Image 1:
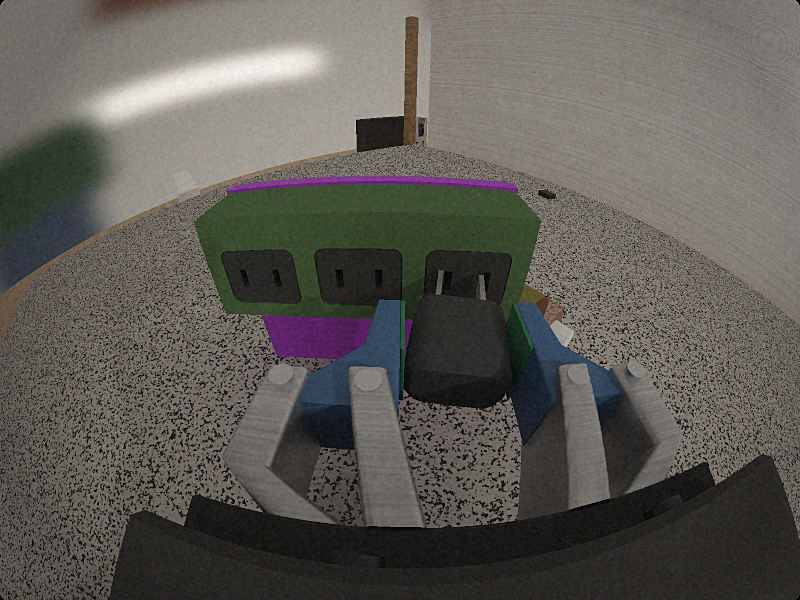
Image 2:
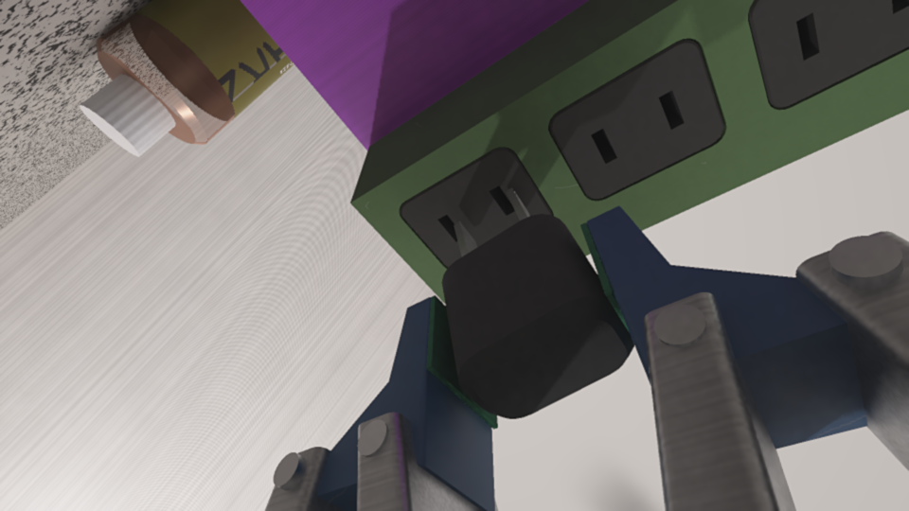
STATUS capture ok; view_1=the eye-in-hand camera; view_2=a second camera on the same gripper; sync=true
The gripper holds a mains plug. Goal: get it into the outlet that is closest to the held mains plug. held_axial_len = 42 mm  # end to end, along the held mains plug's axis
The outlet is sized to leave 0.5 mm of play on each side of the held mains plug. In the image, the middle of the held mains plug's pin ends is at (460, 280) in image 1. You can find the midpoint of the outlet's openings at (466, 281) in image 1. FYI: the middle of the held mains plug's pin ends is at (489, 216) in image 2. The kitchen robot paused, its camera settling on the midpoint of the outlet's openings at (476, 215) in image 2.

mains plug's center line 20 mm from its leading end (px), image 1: (458, 322)
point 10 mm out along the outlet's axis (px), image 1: (472, 300)
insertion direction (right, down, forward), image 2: [0.02, -0.62, 0.78]

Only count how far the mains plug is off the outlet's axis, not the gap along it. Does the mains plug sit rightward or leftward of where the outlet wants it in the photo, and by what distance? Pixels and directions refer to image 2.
Rightward, 2.8 mm

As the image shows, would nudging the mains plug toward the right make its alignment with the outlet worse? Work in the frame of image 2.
Yes
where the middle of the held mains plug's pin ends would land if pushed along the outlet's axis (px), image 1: (459, 278)
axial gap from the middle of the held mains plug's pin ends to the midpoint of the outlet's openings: 0.12 cm
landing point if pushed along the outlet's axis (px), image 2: (489, 213)

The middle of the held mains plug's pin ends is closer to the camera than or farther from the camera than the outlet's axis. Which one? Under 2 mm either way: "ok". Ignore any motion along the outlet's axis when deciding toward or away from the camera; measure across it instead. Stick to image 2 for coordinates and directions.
ok

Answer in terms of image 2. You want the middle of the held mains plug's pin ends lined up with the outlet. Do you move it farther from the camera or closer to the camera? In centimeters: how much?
0.02 cm farther
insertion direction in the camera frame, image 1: [0.02, -0.62, 0.78]

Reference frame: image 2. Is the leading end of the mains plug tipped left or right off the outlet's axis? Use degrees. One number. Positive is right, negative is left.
-8

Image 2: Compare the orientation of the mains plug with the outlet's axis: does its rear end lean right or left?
right

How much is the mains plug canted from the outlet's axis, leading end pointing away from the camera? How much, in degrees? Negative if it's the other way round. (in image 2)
4

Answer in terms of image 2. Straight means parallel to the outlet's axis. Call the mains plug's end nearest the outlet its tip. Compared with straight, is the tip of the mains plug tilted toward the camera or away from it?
The tip is tilted 4° away from the camera.
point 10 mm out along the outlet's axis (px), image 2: (478, 243)

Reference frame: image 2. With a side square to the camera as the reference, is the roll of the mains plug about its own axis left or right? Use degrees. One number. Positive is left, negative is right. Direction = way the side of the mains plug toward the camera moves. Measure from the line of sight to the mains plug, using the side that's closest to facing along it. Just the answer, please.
13
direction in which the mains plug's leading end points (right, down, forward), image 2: [-0.11, -0.55, 0.83]
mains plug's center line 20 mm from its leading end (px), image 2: (512, 273)

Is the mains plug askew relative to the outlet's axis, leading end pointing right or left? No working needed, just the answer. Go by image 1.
right

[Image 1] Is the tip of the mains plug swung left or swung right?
It's swung right.
